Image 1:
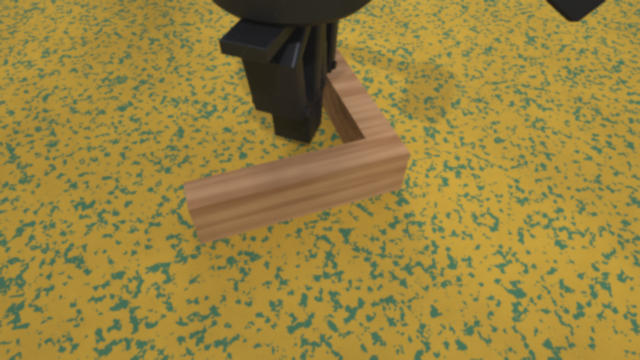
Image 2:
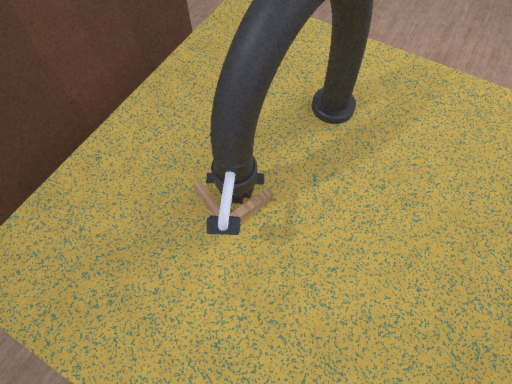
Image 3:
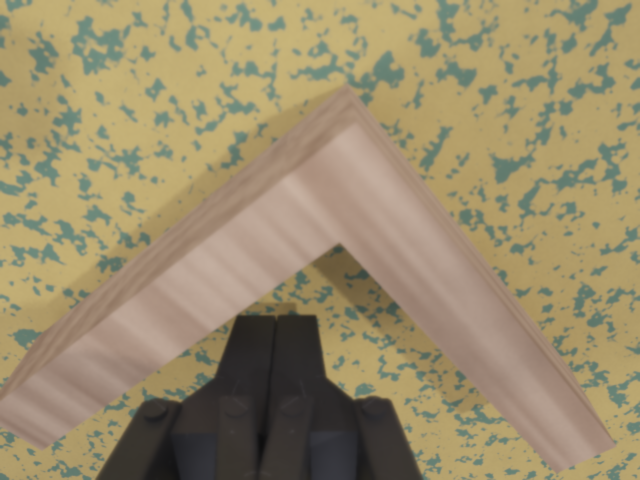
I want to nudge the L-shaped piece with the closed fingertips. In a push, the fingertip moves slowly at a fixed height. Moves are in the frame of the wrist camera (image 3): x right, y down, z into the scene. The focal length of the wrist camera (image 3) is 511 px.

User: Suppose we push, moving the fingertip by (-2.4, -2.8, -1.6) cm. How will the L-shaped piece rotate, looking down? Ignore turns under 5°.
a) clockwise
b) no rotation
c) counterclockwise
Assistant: a

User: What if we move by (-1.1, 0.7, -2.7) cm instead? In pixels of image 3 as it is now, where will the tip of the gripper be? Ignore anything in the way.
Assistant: (208, 410)

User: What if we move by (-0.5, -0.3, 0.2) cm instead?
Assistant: (260, 335)
